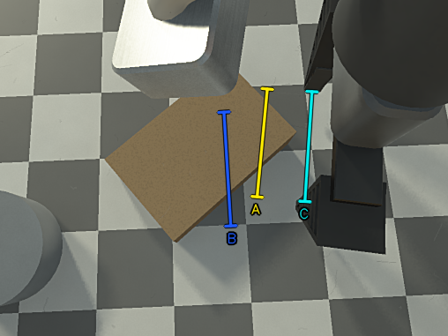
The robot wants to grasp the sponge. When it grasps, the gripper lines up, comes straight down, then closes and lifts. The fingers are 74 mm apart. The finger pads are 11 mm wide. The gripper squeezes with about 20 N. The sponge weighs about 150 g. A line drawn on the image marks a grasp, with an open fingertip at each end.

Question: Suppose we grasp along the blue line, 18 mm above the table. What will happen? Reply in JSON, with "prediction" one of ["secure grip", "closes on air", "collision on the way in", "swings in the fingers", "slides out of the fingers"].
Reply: {"prediction": "collision on the way in"}
